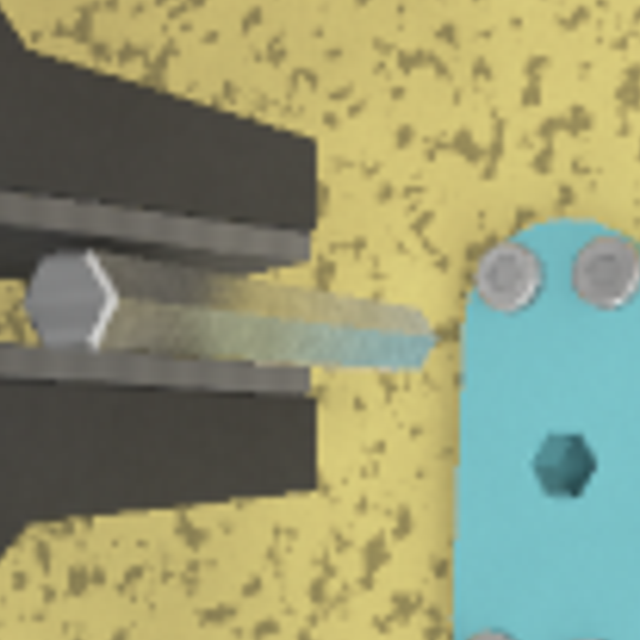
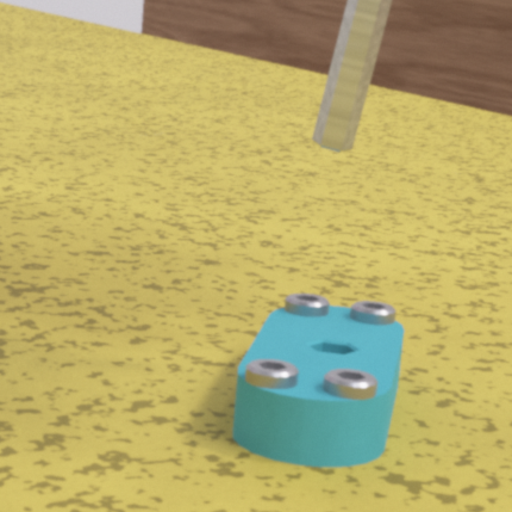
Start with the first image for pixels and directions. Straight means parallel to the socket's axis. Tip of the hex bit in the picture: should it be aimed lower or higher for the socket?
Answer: lower
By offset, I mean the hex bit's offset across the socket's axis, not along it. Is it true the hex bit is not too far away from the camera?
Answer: No
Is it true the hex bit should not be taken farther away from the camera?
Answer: Yes
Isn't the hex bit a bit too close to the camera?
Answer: No
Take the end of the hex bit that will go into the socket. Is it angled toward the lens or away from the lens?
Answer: Away from the lens
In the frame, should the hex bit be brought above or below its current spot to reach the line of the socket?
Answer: Below
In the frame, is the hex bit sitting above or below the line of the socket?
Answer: Above
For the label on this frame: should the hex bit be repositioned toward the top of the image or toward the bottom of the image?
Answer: Bottom
